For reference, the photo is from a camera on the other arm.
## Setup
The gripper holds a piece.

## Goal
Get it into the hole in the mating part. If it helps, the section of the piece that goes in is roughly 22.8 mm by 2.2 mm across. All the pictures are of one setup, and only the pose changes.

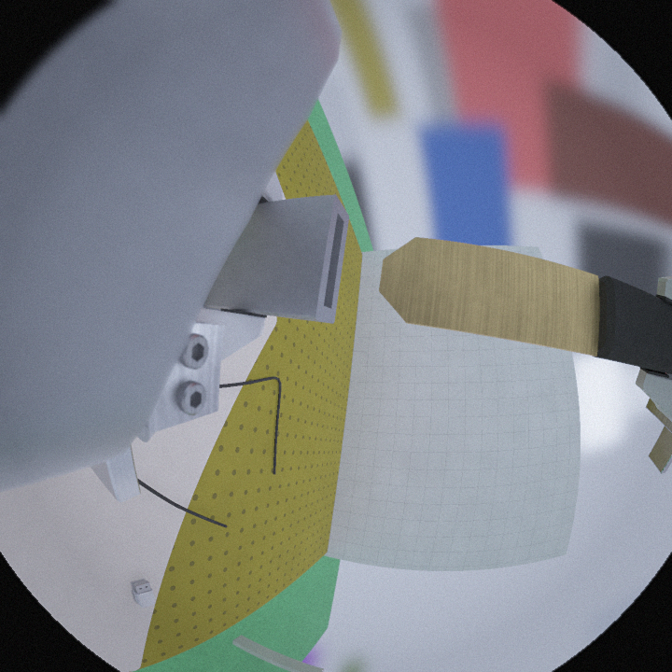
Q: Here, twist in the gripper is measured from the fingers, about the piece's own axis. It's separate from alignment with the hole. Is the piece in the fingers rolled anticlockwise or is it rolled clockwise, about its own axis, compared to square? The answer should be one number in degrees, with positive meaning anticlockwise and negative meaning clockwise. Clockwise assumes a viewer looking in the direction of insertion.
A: -18.5

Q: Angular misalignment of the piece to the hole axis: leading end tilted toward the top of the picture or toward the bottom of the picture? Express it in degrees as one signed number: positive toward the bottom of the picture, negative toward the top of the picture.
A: -0.8

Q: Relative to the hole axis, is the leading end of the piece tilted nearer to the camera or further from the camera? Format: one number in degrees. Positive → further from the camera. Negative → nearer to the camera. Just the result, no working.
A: 0.2
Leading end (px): (381, 275)
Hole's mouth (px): (334, 259)

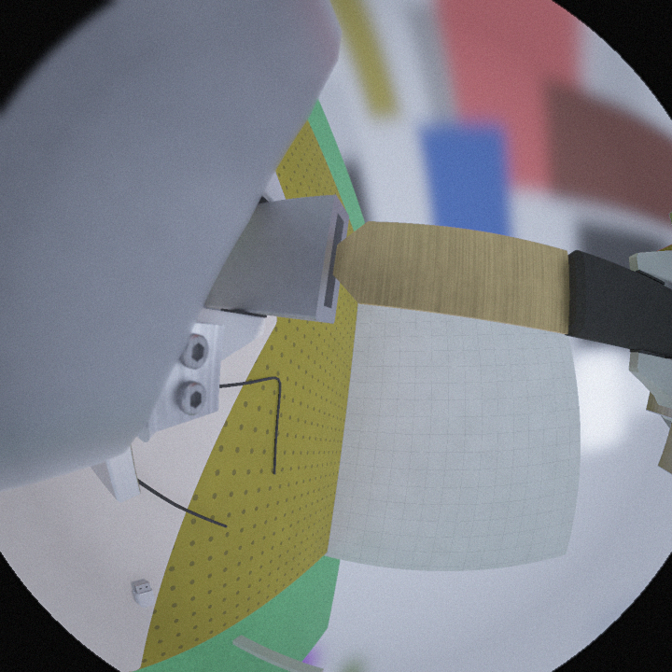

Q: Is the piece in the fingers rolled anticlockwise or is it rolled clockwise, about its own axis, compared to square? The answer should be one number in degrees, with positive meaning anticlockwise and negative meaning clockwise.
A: 0.0

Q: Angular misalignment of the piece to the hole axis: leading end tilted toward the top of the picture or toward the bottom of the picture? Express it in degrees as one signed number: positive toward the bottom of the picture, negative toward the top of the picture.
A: 0.0

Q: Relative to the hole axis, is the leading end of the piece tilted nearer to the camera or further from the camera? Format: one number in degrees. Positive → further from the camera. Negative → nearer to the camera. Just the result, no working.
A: 0.0
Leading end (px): (335, 259)
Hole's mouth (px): (334, 259)

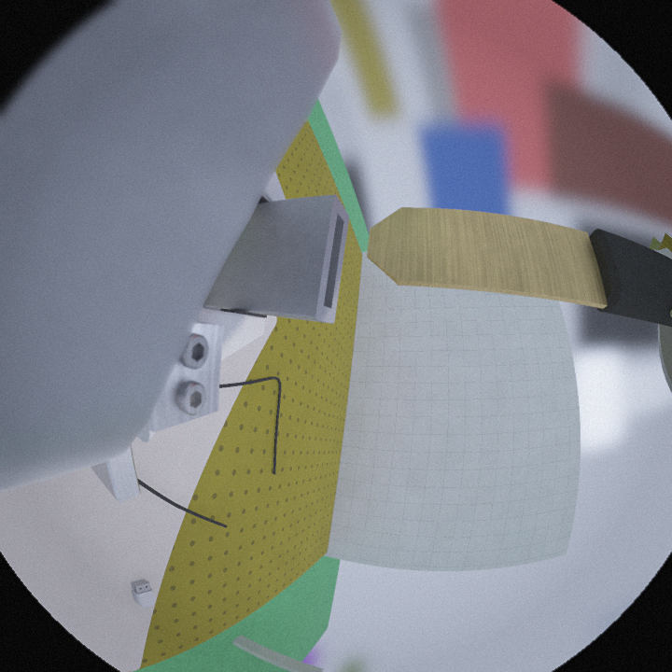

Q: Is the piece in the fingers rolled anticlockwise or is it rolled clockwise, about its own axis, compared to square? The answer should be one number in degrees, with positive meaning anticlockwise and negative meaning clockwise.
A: 28.9

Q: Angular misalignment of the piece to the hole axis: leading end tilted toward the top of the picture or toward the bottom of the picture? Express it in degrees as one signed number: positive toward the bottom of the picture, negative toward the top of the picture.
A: 3.1

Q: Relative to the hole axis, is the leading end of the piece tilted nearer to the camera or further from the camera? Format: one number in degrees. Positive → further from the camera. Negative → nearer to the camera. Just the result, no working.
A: -1.2
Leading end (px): (368, 242)
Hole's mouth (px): (334, 259)
